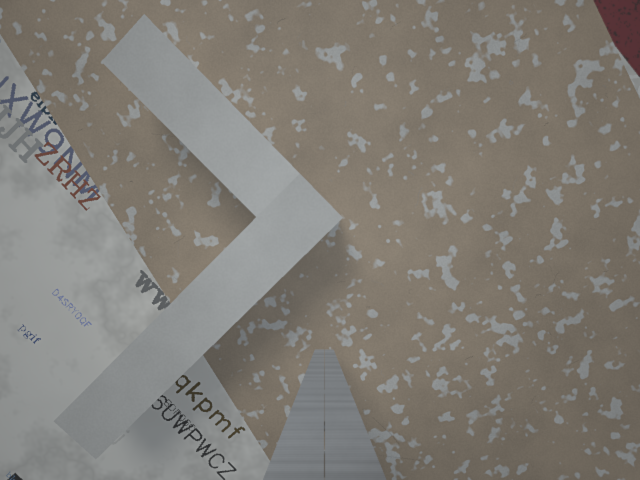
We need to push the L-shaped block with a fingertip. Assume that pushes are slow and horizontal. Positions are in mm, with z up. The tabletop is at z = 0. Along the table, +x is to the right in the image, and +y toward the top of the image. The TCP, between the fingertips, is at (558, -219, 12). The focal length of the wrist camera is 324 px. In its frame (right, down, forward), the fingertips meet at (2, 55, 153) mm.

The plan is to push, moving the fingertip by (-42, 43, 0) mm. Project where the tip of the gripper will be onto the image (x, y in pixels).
(232, 265)

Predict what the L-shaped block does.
It slides along with almost no turn.

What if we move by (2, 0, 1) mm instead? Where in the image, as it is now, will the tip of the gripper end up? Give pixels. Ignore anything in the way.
(329, 357)
